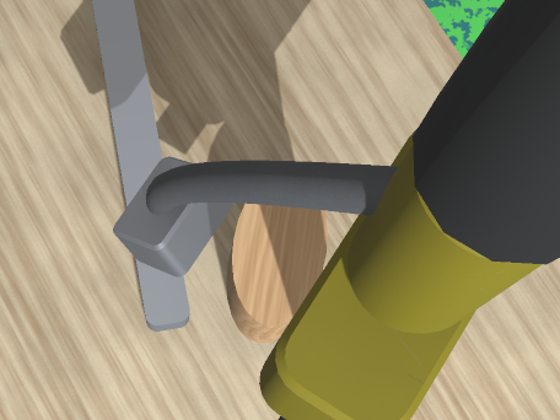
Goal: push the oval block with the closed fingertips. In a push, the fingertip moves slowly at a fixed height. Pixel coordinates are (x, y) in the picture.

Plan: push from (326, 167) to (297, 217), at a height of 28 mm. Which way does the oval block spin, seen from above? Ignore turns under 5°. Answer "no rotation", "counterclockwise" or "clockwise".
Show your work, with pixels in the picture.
In the picture, it goes mostly down.
The center of mass is at (274, 258). Projected to the push's height, it's at (276, 254).
The push's line passes through the center of mass.
Pushing down, through the center of mass, slides it with almost no turn.
Answer: no rotation
